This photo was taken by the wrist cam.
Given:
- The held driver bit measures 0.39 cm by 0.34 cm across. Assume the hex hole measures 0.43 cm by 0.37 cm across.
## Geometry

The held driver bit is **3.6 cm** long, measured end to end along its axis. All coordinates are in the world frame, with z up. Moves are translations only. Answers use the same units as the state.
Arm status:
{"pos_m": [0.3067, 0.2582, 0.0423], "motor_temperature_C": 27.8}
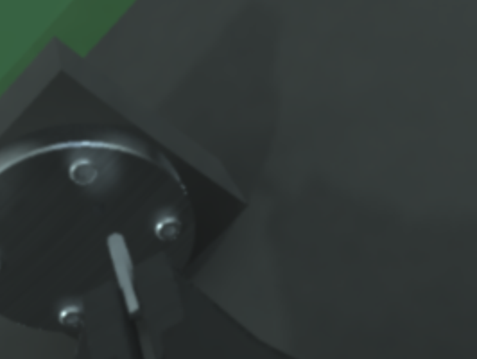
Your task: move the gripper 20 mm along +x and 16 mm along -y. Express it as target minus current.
[0.0200, -0.0160, 0.0000]
